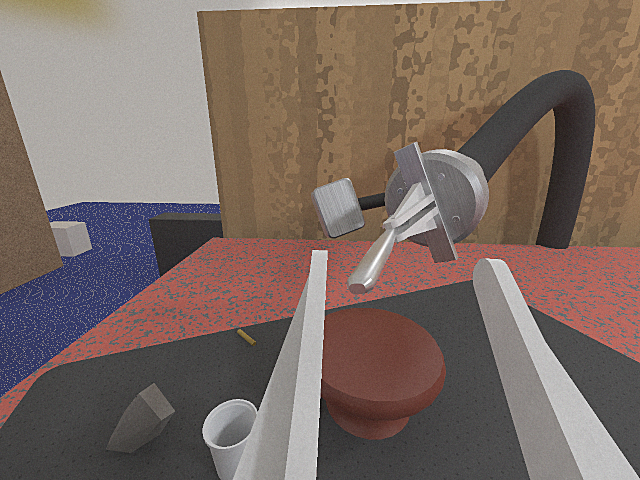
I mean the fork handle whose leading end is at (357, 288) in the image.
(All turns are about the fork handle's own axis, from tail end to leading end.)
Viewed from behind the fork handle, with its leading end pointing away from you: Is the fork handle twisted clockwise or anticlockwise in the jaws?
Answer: anticlockwise
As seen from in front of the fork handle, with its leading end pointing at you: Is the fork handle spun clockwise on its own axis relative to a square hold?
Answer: yes
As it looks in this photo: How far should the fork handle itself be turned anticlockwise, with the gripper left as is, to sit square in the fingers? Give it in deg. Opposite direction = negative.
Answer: +9.7
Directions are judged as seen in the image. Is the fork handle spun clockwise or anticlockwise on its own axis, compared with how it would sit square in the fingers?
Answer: clockwise
